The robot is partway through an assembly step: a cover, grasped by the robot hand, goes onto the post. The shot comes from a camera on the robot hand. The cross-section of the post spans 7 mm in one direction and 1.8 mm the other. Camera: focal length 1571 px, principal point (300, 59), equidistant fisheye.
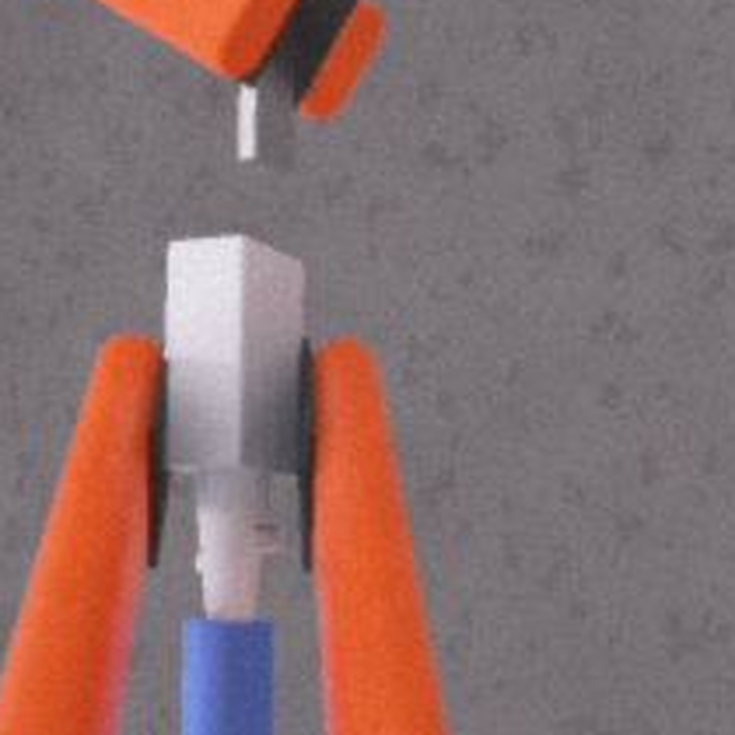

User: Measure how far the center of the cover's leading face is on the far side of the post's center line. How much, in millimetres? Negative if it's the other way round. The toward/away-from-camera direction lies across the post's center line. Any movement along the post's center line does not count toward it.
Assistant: 2
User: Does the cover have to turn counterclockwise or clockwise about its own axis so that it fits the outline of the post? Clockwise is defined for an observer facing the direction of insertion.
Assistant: Counterclockwise
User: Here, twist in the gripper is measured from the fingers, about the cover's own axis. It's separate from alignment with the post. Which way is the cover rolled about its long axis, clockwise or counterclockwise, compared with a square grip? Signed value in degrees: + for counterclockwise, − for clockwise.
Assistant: 28
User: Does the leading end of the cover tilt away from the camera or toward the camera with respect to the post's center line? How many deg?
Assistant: 0°
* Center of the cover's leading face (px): (238, 252)
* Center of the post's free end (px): (266, 166)
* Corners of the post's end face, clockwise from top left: (238, 159), (253, 156), (292, 173), (278, 175)
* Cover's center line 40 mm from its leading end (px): (229, 657)
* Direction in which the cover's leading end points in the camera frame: [0.01, -0.94, 0.34]
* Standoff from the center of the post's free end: 8 mm
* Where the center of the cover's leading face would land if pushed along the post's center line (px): (240, 171)
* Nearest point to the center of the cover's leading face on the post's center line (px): (264, 248)
